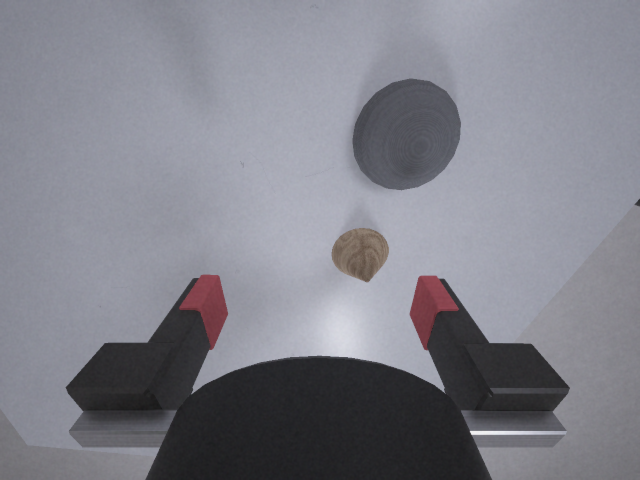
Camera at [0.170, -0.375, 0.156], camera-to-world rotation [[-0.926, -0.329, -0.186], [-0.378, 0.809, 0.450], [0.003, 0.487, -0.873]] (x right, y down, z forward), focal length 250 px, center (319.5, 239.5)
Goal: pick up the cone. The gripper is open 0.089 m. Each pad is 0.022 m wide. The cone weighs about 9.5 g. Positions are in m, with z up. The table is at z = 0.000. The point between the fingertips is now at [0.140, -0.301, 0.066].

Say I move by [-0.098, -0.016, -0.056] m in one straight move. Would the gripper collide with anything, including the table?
Yes.

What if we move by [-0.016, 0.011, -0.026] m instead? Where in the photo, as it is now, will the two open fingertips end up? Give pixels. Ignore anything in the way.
[261, 286] and [411, 286]

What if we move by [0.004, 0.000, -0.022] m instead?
[230, 265] and [393, 265]
